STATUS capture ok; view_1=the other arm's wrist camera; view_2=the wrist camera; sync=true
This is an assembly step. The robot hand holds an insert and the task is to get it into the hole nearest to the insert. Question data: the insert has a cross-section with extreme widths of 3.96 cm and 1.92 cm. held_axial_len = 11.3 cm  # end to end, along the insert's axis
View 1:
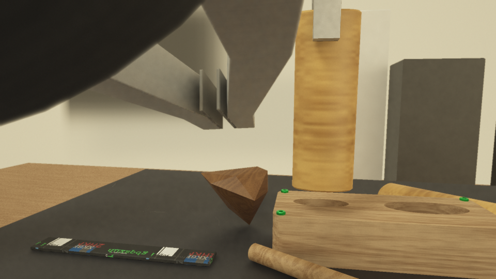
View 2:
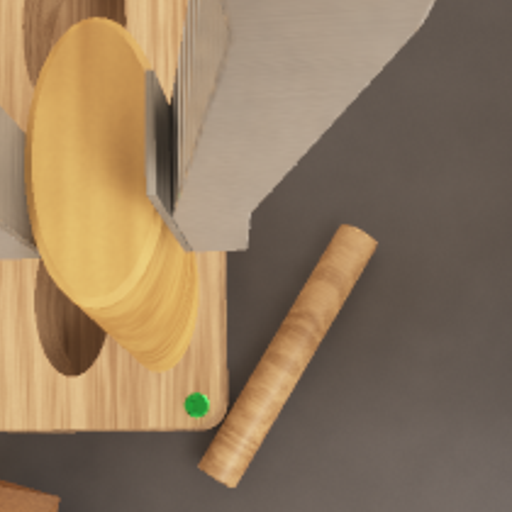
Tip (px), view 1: (321, 188)
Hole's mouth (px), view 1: (320, 202)
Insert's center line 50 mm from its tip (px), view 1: (324, 113)
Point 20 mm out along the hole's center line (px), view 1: (321, 176)
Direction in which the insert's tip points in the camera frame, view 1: [0.00, 0.99, 0.17]
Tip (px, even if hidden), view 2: (158, 288)
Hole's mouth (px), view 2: (72, 297)
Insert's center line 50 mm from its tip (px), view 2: (139, 248)
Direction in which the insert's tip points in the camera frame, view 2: [0.06, 0.15, 0.99]
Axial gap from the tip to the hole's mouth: 16.9 mm
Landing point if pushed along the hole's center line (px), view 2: (167, 299)
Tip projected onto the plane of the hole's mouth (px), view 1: (321, 212)
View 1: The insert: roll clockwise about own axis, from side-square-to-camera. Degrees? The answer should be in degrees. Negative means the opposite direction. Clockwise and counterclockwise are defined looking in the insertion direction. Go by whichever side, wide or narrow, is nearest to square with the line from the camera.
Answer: -4
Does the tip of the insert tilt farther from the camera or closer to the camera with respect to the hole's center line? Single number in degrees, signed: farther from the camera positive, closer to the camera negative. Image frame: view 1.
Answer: 3
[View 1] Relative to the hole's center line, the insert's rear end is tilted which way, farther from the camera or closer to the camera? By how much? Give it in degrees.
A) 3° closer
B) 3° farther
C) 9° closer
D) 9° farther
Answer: A
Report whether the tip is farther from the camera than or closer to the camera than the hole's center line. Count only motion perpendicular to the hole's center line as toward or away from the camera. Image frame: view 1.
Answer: Closer
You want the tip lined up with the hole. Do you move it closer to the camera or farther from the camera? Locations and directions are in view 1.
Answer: Farther
